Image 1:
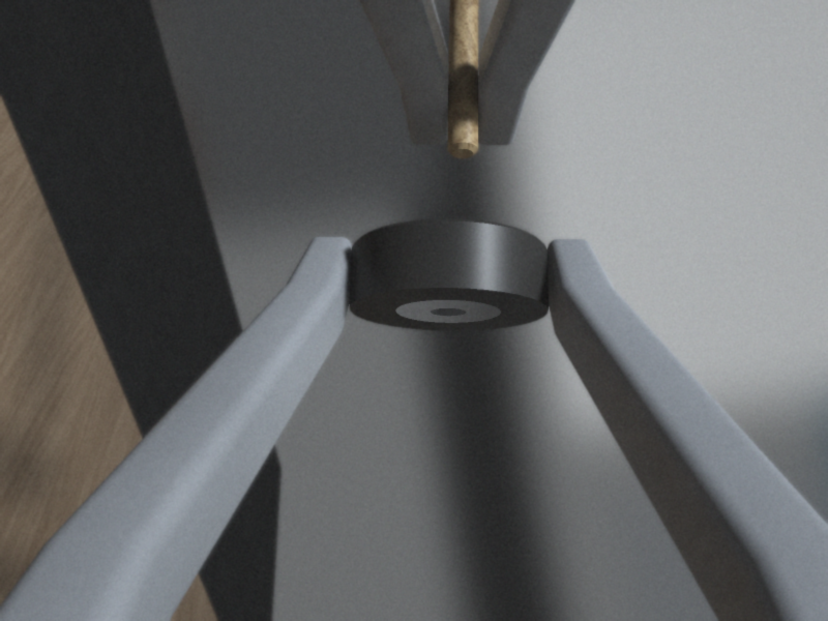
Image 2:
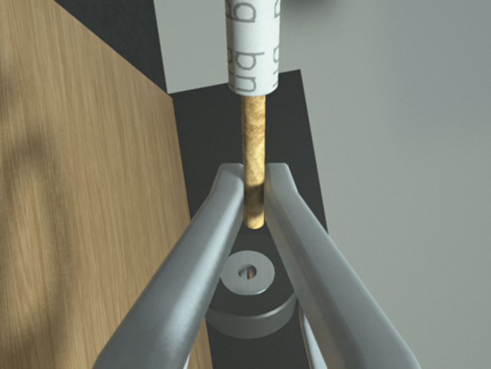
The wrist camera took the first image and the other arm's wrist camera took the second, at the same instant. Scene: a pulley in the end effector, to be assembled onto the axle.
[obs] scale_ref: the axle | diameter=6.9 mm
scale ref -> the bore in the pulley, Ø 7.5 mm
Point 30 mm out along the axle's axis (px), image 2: [254, 277]

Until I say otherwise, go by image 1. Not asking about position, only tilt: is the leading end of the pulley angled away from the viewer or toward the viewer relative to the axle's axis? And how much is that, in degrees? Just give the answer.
2° toward

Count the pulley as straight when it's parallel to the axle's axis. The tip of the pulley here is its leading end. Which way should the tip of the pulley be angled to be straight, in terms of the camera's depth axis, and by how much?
Away from the camera, 2°
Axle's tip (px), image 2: [254, 223]

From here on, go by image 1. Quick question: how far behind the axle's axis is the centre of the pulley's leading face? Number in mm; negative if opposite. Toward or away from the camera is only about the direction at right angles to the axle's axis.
-2.3

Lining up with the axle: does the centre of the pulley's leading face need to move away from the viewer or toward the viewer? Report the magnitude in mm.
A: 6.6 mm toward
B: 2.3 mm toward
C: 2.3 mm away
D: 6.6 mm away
C
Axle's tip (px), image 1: [462, 153]
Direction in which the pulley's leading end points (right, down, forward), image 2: [-0.02, -0.76, -0.65]
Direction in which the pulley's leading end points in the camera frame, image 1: [0.02, -0.97, 0.23]
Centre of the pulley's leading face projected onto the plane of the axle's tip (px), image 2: [246, 228]
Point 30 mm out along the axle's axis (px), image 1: [461, 281]
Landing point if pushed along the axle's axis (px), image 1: [450, 149]
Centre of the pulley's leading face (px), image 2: [247, 271]
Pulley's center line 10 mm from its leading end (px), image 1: [448, 295]
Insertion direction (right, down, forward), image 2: [-0.02, -0.78, -0.62]
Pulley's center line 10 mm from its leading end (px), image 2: [247, 286]
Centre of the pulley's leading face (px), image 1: [449, 249]

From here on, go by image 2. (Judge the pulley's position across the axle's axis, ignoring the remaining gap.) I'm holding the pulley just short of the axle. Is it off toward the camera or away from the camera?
It's off toward the camera.

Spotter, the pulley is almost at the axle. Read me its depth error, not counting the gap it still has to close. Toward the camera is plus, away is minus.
+2.3 mm
